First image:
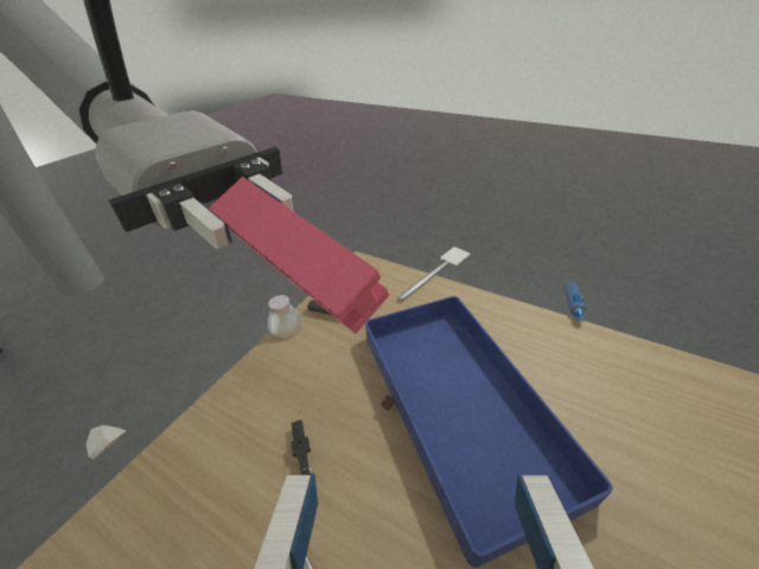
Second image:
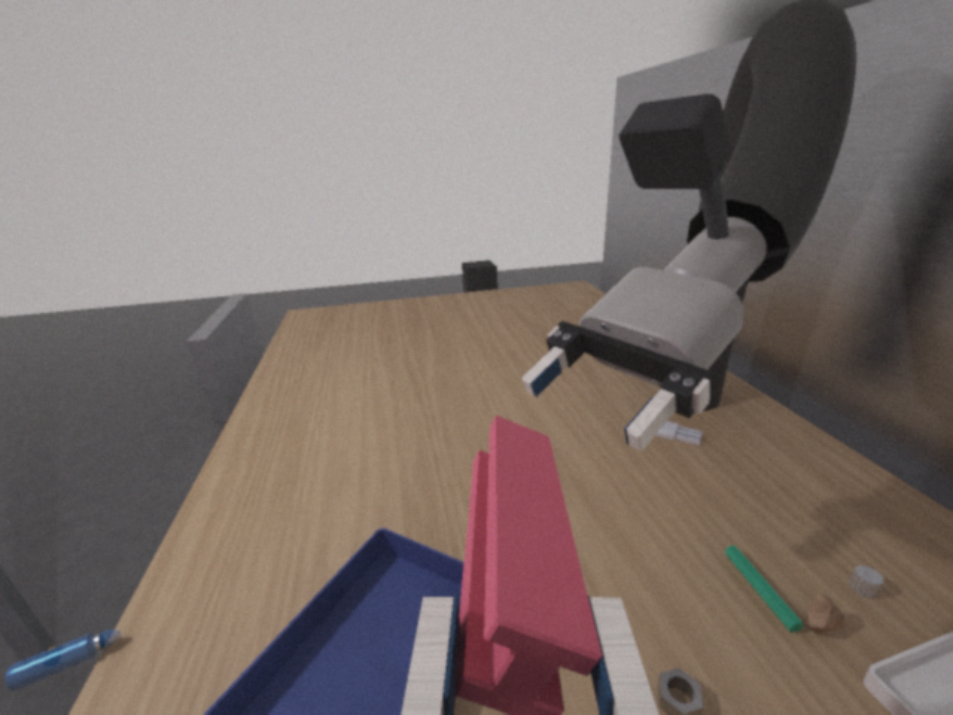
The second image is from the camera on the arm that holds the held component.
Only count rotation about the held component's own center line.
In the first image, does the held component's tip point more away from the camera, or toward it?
toward
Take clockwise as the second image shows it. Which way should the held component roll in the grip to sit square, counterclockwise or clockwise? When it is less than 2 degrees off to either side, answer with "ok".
counterclockwise
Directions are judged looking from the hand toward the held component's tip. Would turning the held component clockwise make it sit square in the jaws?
no
